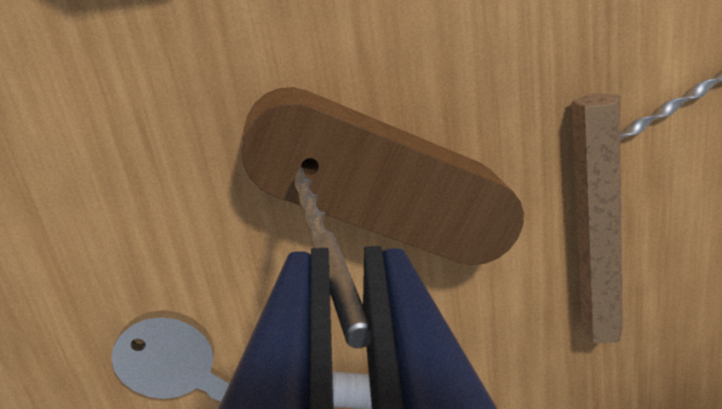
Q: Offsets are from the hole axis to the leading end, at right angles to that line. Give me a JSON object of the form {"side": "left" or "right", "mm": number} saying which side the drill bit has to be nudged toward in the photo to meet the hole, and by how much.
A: {"side": "right", "mm": 2.4}
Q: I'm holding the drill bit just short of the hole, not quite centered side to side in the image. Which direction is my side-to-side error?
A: Leftward.
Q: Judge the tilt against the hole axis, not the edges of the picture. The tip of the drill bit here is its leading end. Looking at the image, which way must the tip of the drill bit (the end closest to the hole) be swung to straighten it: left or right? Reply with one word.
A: right
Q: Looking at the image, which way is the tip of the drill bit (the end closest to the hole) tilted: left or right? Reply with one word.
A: left
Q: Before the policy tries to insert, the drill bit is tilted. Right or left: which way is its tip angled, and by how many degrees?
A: Left, 4 degrees
